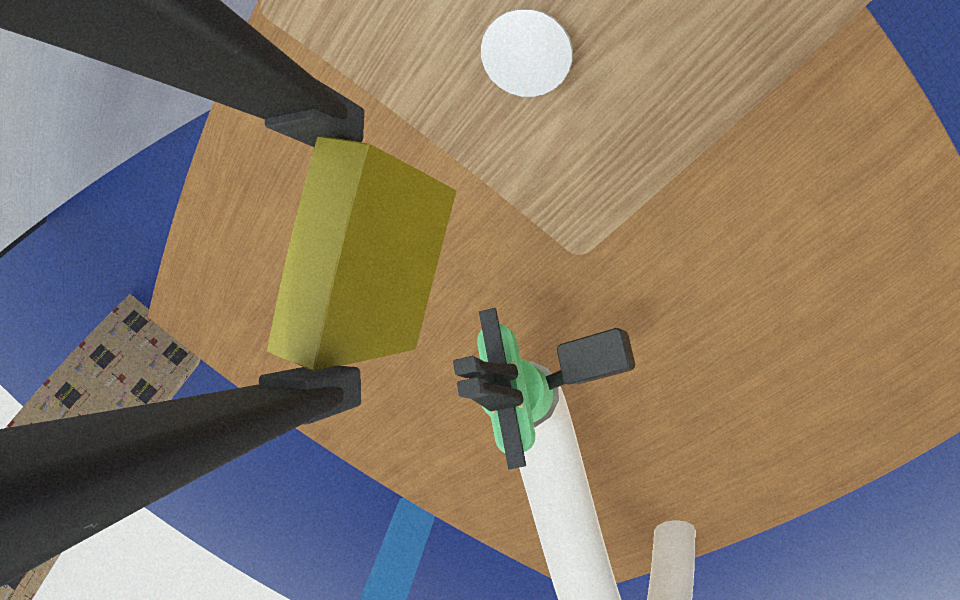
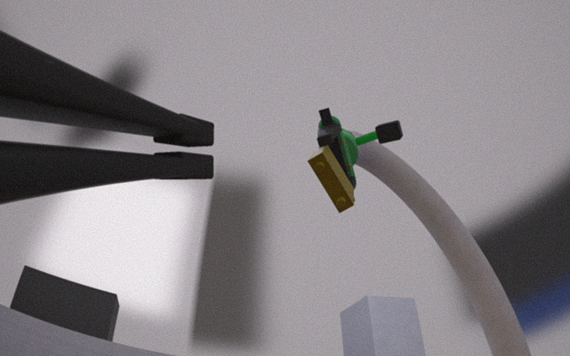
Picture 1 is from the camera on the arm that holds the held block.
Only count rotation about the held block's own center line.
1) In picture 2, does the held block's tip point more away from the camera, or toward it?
toward
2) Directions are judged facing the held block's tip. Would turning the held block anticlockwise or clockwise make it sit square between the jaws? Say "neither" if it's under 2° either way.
clockwise
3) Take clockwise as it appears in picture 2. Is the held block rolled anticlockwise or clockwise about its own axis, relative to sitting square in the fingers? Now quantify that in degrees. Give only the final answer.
anticlockwise, 15°
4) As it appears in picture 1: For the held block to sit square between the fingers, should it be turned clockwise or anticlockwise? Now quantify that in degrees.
anticlockwise, 15°
